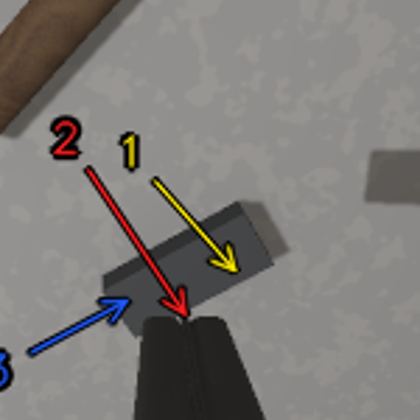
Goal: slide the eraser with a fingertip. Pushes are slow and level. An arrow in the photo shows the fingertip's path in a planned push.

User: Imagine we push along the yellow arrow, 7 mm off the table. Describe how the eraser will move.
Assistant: It slides, and turns clockwise by about 50° (seen from above).
